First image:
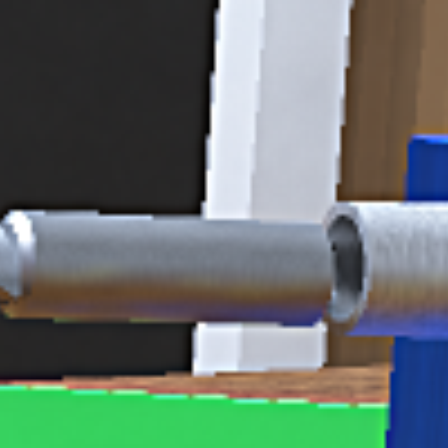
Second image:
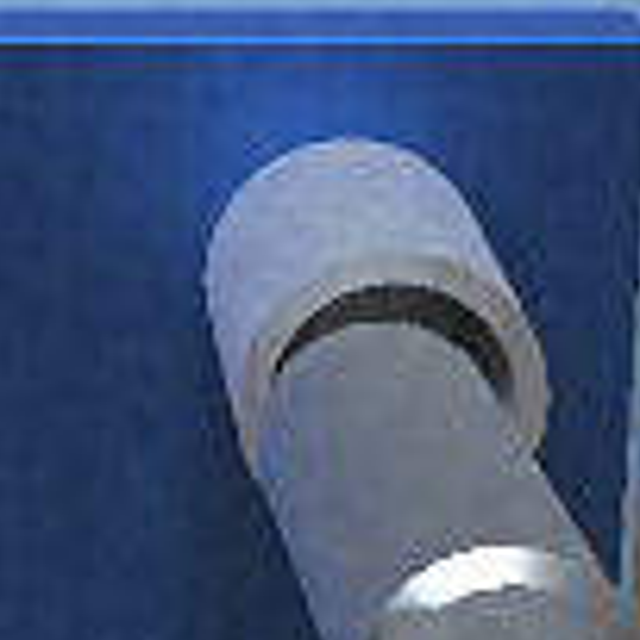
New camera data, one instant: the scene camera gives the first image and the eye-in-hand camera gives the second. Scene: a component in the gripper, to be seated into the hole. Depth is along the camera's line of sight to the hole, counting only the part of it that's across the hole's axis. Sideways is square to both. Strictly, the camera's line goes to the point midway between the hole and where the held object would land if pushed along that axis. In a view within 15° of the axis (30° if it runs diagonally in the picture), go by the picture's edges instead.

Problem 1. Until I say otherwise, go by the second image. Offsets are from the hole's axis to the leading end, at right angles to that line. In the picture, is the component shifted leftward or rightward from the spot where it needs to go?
It's shifted leftward.

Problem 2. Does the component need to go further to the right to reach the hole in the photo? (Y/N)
Y

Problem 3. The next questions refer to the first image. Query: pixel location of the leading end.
[319, 275]

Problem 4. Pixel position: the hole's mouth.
[341, 268]

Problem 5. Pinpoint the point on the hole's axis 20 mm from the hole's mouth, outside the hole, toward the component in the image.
[182, 263]

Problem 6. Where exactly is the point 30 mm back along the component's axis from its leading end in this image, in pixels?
[83, 266]

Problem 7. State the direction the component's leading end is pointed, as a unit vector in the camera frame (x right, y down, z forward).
[0.93, 0.02, 0.36]

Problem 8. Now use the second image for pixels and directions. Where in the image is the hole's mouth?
[391, 402]

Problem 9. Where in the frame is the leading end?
[373, 432]

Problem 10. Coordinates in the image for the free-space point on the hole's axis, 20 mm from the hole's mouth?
[436, 522]

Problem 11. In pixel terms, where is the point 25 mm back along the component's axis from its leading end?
[449, 586]

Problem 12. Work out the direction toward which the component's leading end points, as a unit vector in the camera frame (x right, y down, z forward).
[-0.04, -0.34, 0.94]

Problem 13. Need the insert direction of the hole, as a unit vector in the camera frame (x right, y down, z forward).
[0.00, -0.35, 0.94]

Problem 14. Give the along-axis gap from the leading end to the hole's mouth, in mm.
2.2 mm

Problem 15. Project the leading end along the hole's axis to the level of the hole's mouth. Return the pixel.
[369, 420]

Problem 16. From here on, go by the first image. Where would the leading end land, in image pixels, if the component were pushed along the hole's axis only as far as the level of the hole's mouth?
[336, 275]
